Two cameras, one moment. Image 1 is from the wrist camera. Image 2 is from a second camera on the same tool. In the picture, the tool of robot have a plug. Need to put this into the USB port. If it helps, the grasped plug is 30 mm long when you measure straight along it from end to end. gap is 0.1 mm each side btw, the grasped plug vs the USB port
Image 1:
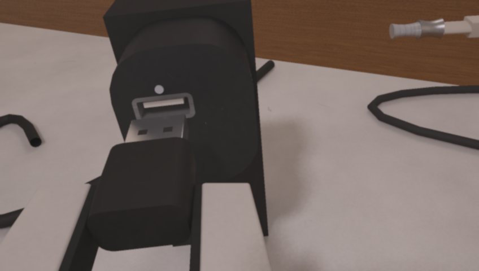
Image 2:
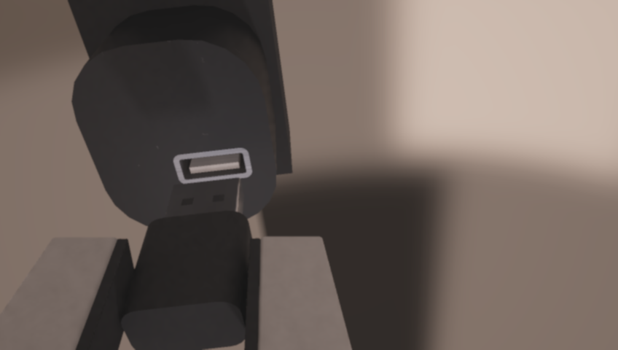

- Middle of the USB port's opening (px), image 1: (164, 108)
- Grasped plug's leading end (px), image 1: (160, 124)
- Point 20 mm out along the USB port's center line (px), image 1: (153, 160)
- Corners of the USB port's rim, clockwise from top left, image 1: (136, 102), (187, 96), (191, 113), (141, 119)
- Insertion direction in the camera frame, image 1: [-0.06, -0.57, 0.82]
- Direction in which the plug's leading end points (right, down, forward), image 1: [-0.06, -0.57, 0.82]
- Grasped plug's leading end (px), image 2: (209, 190)
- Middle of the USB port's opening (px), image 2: (213, 166)
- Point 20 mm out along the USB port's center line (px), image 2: (201, 236)
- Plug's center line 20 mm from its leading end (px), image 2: (195, 271)
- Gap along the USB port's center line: 7.5 mm
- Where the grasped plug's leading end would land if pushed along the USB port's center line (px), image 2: (213, 166)
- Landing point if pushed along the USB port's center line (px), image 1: (163, 107)

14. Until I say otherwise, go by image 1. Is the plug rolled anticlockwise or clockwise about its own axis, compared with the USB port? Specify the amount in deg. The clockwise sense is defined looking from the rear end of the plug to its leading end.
0°

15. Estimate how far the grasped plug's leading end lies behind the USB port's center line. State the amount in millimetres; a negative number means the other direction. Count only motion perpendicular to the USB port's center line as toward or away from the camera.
-0.1

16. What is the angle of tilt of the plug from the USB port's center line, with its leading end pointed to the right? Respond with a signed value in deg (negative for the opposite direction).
0

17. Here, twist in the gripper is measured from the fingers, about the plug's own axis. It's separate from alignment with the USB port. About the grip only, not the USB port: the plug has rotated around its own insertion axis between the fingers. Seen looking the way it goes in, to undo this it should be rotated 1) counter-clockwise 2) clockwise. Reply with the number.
2

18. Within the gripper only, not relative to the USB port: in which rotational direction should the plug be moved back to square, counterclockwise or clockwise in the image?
Clockwise

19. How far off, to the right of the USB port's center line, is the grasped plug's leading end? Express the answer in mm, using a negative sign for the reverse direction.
0.0

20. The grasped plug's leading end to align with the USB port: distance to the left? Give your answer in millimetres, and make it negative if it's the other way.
0.0

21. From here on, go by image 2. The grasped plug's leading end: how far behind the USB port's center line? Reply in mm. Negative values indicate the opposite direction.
0.1
